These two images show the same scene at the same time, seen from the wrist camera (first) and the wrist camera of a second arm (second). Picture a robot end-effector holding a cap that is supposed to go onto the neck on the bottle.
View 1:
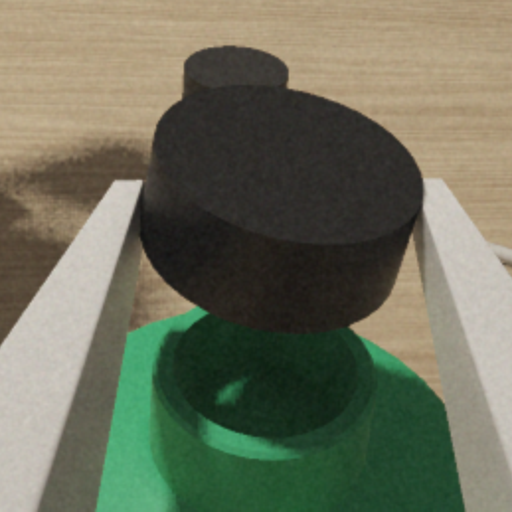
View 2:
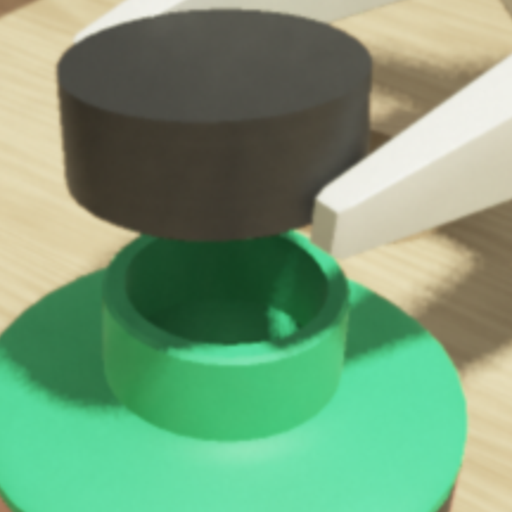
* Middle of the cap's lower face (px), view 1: (269, 238)
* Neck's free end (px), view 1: (265, 364)
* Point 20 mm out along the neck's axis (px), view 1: (274, 281)
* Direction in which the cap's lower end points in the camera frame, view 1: [-0.20, 0.88, 0.43]
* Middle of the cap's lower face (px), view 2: (217, 169)
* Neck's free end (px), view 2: (226, 281)
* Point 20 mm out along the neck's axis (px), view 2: (230, 184)
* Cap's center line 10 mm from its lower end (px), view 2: (215, 112)
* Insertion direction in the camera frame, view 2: [-0.02, 0.80, 0.61]
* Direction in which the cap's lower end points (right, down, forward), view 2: [0.04, 0.85, 0.52]
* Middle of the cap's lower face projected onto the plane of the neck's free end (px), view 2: (212, 297)
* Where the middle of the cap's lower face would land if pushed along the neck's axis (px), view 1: (258, 345)
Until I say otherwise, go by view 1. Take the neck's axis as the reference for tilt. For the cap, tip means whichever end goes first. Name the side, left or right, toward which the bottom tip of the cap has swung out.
left
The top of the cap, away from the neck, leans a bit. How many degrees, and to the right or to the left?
7° to the right
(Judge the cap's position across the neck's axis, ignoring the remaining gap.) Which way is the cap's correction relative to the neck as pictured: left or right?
Right
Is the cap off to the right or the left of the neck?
It's off to the left.
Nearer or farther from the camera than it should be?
farther
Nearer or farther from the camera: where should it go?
nearer
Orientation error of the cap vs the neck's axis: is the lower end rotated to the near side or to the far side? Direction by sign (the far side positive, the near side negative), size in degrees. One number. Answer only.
1
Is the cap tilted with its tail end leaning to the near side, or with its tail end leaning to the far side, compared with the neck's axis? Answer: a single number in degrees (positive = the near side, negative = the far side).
1
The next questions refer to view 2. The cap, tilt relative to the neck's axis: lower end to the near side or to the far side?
Near side
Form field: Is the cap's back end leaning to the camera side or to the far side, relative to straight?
The back end leans 6° to the far side.
